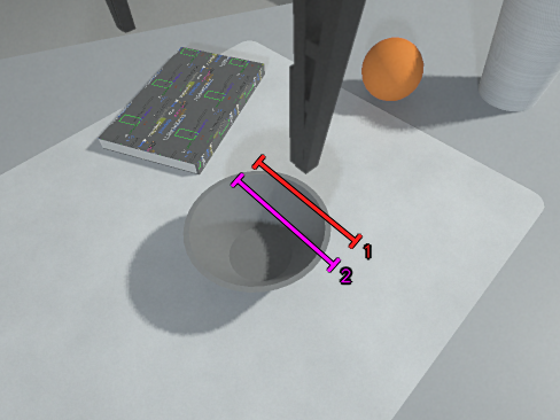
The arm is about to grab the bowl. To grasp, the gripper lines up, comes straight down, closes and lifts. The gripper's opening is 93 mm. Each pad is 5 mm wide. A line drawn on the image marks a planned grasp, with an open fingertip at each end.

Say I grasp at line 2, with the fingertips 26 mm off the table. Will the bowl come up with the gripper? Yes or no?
Yes
